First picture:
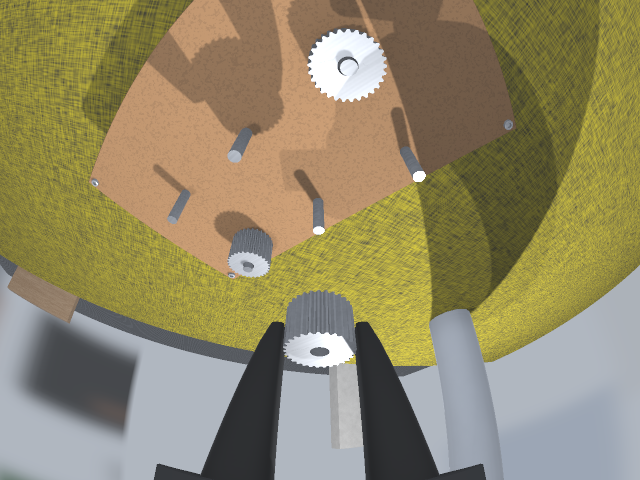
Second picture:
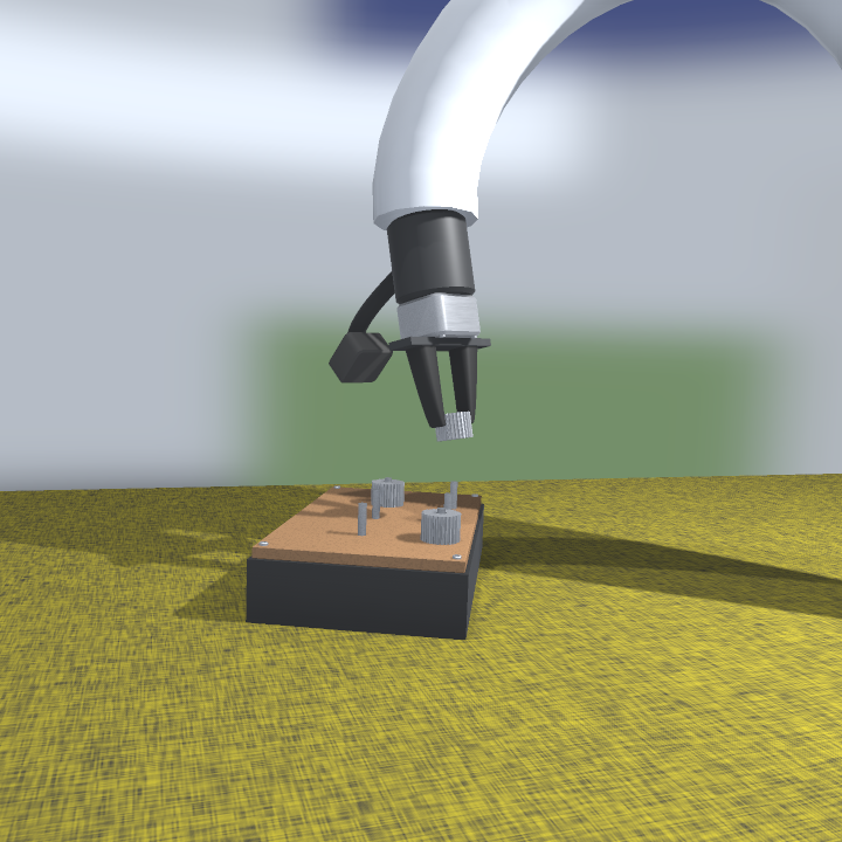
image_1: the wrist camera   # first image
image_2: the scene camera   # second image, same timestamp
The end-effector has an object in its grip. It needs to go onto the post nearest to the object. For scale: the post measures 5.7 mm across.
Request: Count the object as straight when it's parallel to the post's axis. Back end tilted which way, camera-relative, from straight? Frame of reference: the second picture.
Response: Away from the camera.

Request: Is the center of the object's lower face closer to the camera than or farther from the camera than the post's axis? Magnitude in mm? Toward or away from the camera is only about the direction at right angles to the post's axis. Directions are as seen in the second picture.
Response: 3 mm closer

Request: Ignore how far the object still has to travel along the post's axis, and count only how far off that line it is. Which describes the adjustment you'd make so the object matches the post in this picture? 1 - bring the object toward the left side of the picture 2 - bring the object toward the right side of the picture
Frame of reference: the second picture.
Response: 1

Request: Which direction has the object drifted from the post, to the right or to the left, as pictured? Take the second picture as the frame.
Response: It has drifted to the right.
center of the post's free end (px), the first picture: [318, 230]
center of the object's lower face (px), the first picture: [319, 311]
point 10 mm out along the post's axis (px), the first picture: [318, 246]
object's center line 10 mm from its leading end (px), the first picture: [319, 332]
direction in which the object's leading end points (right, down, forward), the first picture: [0.00, -0.59, 0.81]
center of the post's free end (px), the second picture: [448, 493]
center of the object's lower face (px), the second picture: [455, 439]
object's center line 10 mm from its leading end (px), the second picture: [453, 425]
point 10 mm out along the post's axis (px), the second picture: [448, 480]
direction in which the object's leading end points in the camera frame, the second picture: [0.13, 0.99, -0.05]
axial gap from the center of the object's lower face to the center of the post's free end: 41 mm
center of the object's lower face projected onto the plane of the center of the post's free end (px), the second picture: [452, 494]
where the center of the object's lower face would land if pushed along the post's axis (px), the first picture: [318, 236]

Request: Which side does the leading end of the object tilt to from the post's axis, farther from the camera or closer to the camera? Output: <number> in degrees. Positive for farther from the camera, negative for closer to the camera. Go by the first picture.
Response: 12
